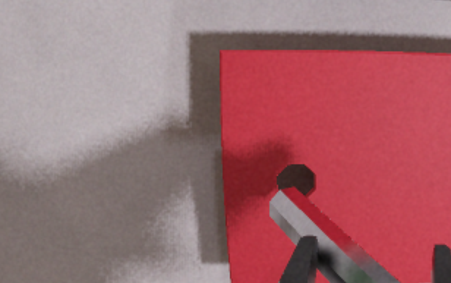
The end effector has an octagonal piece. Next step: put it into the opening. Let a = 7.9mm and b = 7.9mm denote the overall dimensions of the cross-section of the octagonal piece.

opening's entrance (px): (296, 183)
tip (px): (287, 205)
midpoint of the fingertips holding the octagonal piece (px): (375, 246)
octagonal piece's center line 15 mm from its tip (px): (321, 240)
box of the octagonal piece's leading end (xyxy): [269, 187, 304, 222]
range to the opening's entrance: 11.4 cm
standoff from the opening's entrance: 10.1 mm
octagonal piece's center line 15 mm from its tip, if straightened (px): (294, 237)
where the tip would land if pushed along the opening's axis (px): (283, 187)
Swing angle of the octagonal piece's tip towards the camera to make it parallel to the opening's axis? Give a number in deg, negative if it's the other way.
-9.4
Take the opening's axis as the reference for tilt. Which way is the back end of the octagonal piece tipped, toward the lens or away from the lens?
Away from the lens
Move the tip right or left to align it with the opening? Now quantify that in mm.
3.1 mm right
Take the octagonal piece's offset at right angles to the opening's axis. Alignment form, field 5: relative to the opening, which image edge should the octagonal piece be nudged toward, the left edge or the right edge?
Right edge
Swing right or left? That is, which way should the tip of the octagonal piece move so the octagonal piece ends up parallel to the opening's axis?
right
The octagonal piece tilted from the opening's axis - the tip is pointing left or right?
left
